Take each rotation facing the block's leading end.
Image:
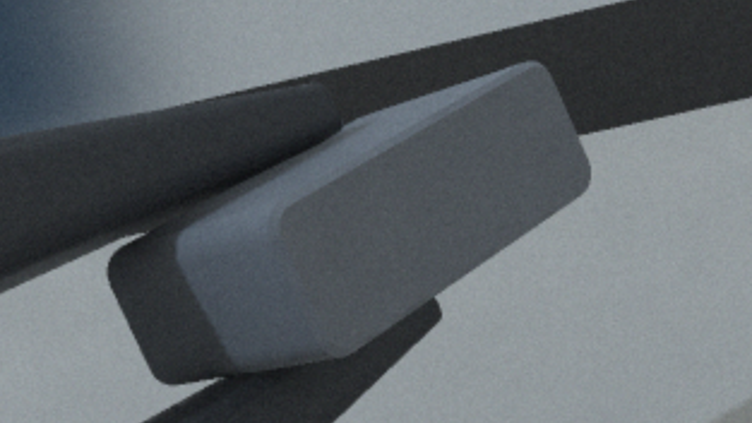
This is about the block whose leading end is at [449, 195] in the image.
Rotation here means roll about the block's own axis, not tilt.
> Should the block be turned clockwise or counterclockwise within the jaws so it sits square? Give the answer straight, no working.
clockwise
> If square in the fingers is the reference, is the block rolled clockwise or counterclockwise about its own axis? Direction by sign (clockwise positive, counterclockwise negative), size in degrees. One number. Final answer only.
-3.5
